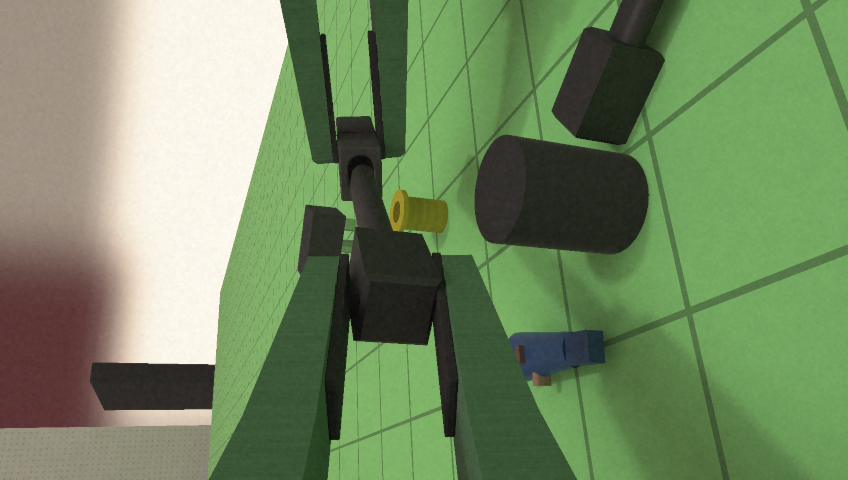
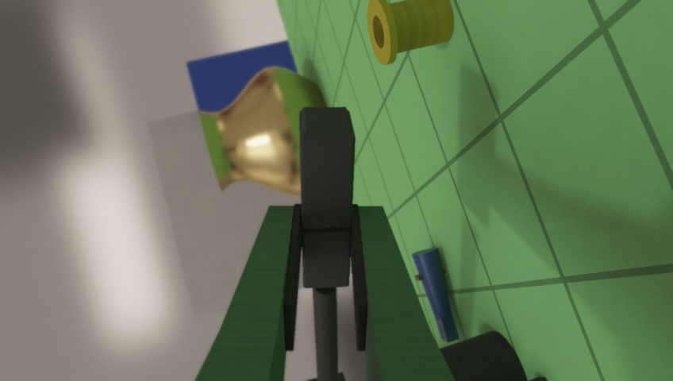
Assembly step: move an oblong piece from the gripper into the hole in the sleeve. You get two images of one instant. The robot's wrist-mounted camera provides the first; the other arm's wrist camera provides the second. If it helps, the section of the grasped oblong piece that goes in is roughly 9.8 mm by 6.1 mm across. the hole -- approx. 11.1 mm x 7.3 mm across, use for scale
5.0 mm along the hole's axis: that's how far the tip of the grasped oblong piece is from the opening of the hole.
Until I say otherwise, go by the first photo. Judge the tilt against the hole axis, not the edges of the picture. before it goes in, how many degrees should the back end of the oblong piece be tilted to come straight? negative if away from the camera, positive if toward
+2°
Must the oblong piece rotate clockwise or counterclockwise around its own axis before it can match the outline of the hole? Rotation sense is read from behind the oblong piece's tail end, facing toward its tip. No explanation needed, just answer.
counterclockwise
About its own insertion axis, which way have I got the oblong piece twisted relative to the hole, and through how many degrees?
Clockwise, through 10 degrees.
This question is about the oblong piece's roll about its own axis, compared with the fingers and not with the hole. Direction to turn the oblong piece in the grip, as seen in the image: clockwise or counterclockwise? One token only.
counterclockwise
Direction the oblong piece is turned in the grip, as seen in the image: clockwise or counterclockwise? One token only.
clockwise
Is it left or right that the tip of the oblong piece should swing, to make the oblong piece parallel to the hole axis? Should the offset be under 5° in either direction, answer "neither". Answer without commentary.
neither
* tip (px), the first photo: (361, 181)
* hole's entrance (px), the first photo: (361, 174)
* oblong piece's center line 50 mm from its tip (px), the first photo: (383, 259)
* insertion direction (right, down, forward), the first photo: [-0.15, -0.39, 0.91]
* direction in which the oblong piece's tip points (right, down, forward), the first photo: [-0.18, -0.41, 0.90]
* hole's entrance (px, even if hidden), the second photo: (324, 268)
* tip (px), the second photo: (324, 281)
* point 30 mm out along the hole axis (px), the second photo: (324, 344)
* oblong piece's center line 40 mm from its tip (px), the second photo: (327, 373)
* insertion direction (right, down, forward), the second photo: [0.02, -0.85, -0.53]
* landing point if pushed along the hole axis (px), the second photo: (324, 267)
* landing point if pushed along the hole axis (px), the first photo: (360, 175)
